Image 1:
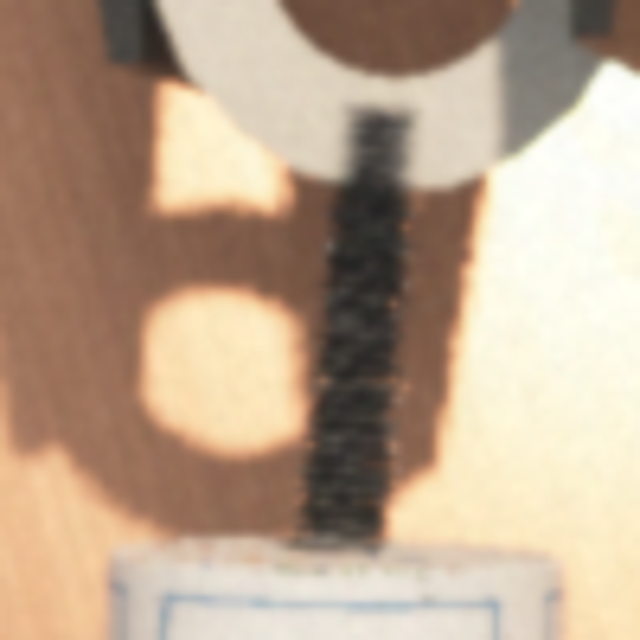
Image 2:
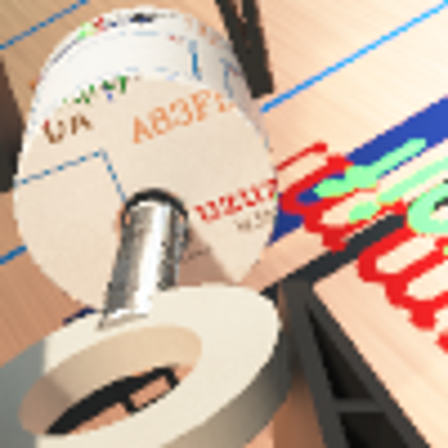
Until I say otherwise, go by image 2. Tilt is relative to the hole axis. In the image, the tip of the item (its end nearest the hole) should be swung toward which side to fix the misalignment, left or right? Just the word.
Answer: left
